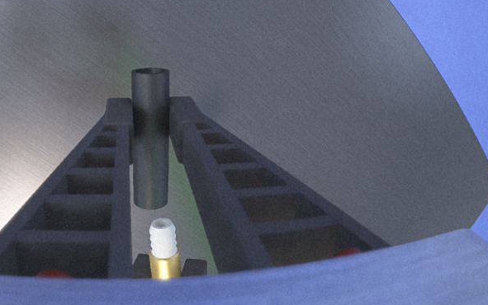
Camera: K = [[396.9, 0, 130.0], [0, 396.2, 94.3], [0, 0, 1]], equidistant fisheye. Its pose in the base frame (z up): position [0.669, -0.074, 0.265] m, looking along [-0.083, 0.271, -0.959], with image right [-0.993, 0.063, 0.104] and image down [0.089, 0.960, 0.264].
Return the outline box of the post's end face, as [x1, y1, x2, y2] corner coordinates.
[151, 217, 171, 229]
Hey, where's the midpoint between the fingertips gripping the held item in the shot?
[149, 114]
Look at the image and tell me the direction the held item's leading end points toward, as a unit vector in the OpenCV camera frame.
[0.02, 0.97, 0.24]
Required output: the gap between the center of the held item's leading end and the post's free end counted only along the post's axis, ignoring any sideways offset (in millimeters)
7.3 mm
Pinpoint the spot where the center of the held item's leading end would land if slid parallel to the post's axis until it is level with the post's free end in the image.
[152, 216]
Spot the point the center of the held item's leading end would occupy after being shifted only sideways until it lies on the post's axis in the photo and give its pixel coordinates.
[160, 207]
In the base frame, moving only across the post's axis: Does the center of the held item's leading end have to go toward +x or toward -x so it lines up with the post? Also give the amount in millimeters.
-x, 2.8 mm
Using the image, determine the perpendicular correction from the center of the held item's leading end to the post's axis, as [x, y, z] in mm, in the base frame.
[-2.8, -0.4, 6.0]
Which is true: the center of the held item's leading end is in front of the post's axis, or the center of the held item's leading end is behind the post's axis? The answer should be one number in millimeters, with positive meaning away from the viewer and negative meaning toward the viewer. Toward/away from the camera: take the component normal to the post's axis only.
+5.7
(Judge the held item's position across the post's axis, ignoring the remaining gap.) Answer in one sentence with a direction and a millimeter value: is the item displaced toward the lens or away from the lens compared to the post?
It is displaced 5.7 mm away from the lens.
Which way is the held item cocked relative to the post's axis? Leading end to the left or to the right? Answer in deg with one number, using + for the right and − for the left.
-6
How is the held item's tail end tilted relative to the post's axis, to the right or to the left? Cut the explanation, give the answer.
Right
